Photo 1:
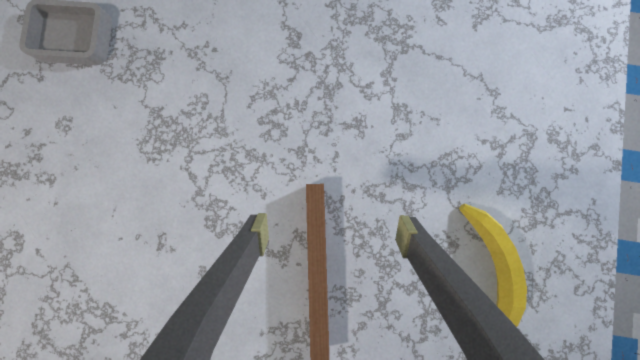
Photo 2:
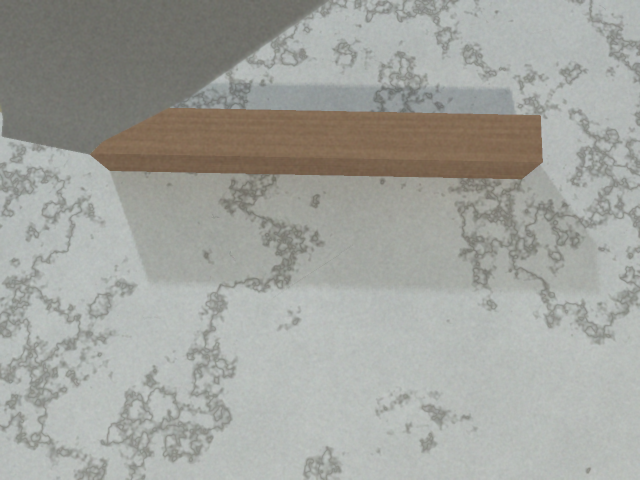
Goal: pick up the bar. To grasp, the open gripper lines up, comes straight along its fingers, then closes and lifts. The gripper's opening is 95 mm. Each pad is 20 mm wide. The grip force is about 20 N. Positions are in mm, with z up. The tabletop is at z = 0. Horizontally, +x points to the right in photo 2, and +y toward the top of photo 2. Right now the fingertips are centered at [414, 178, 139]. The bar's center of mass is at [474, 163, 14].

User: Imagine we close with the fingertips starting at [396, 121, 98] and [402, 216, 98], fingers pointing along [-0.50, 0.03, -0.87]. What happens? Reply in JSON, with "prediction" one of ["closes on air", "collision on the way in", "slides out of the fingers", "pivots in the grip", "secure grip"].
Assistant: {"prediction": "closes on air"}
